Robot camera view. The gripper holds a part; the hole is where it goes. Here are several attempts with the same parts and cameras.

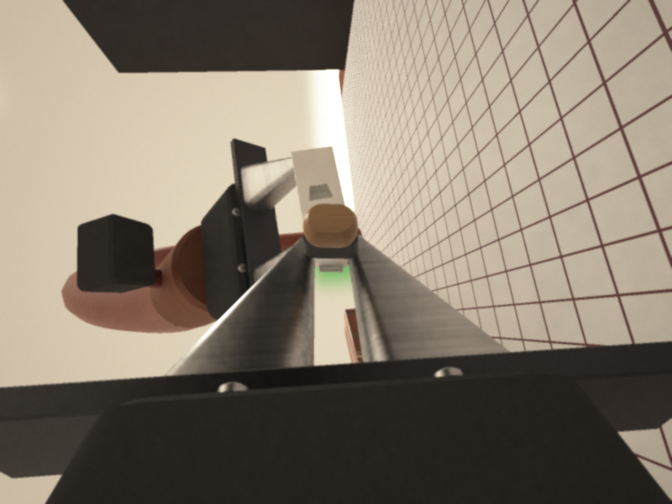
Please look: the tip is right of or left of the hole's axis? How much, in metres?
Right, 0.0040 m

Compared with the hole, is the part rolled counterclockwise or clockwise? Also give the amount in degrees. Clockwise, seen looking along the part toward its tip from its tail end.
Clockwise, 12 degrees
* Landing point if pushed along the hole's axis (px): (331, 265)

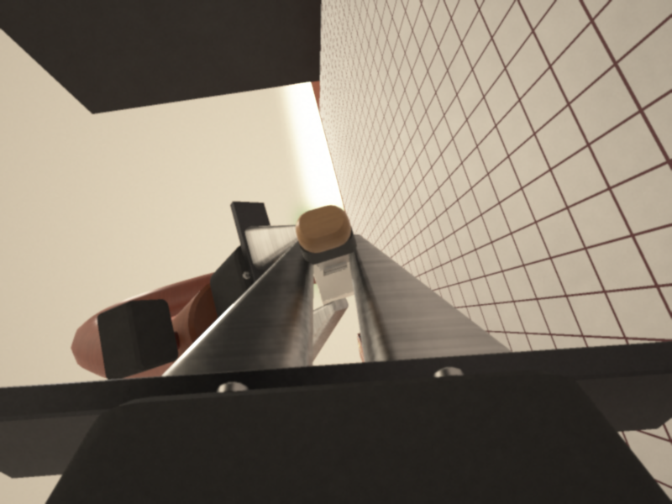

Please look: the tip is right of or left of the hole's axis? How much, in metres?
Right, 0.0009 m

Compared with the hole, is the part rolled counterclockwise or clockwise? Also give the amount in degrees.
Clockwise, 2 degrees
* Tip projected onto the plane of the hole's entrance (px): (334, 271)

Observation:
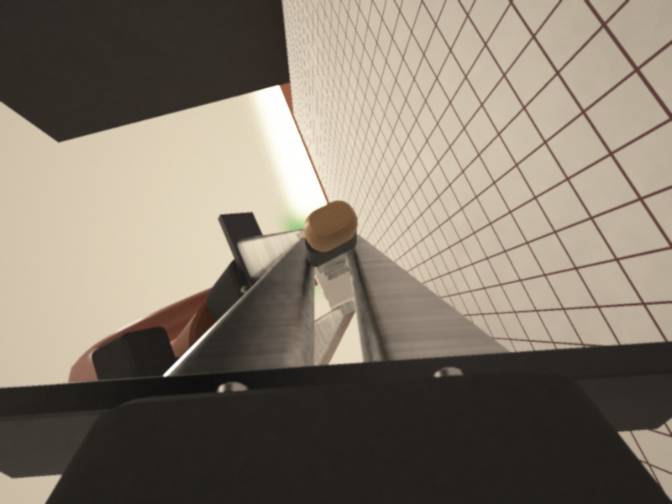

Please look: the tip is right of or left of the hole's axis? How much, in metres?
Left, 0.0018 m

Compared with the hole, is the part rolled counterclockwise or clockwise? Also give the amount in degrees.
Counterclockwise, 2 degrees
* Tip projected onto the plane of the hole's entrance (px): (331, 269)

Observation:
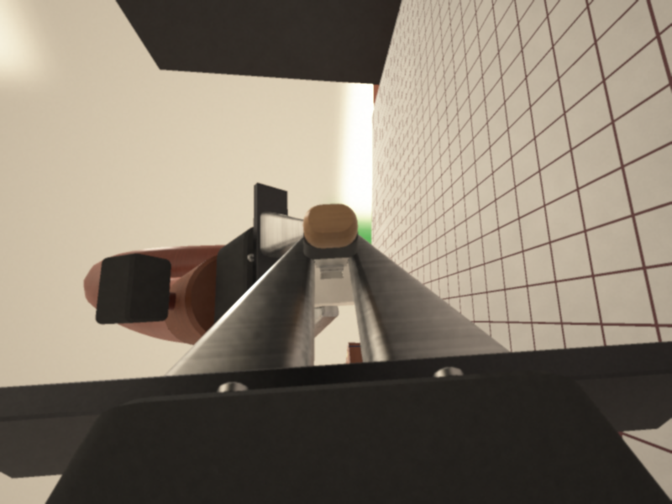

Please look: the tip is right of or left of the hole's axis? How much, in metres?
0.0000 m

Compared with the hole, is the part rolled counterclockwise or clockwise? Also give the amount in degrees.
0 degrees
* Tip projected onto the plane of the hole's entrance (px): (331, 270)

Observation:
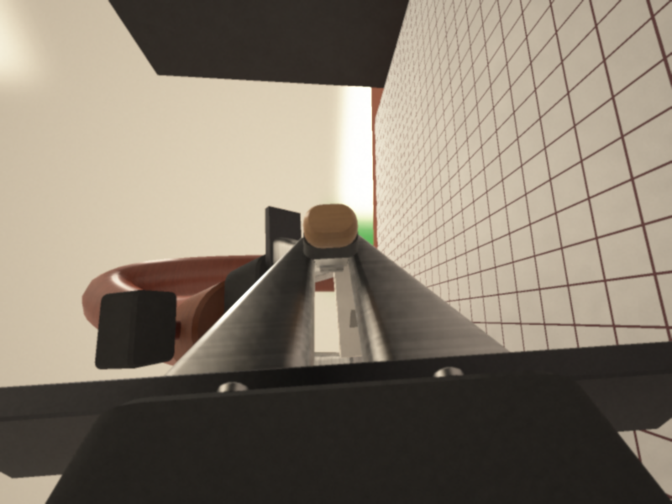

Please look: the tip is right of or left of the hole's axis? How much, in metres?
Left, 0.0114 m

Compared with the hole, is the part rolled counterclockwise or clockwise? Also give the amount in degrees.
Clockwise, 1 degree
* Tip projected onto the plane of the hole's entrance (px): (331, 266)

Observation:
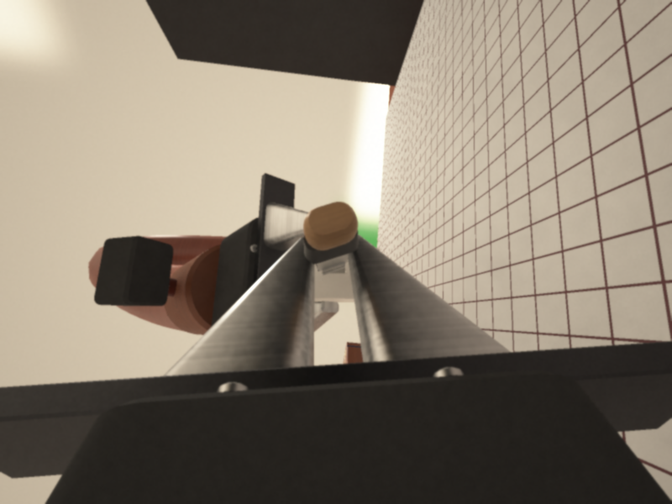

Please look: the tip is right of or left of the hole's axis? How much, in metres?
Left, 0.0010 m

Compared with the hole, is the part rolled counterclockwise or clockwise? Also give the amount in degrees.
Counterclockwise, 19 degrees
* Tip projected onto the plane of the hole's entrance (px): (331, 269)

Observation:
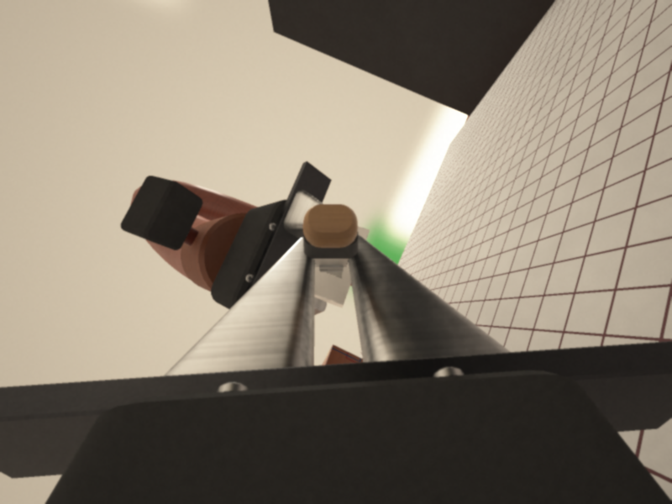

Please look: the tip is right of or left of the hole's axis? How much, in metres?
Left, 0.0007 m

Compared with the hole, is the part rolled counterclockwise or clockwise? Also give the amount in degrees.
Counterclockwise, 20 degrees
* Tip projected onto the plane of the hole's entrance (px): (331, 270)
